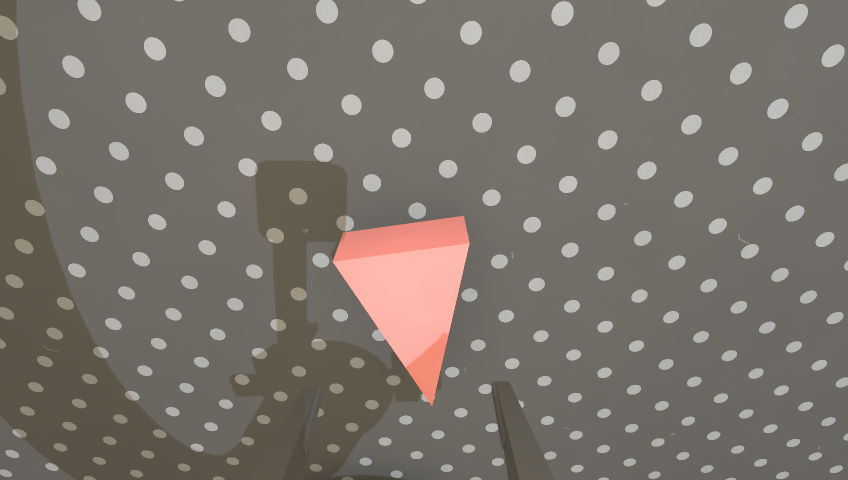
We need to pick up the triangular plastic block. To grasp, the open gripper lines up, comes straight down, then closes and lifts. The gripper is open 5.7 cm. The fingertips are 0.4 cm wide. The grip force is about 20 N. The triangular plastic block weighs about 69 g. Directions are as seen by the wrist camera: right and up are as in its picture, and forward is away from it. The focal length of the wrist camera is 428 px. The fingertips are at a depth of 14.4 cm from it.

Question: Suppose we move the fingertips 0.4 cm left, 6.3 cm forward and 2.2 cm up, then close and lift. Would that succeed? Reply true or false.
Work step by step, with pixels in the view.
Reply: Open fingertips: (344, 298) and (461, 294)
Their height above the table: 1.6 cm
Way in: clear.
The fingers overlap it by 1.1 cm from their tips.
Width at the pads: 4.1 cm
Once gripped, the pads press on it about 15° from head-on.
Weight: about 69 g
Center of mass: (413, 294), 0.1 cm horizontally from the middle of where it's gripped
The pads can hold that.
Answer: true
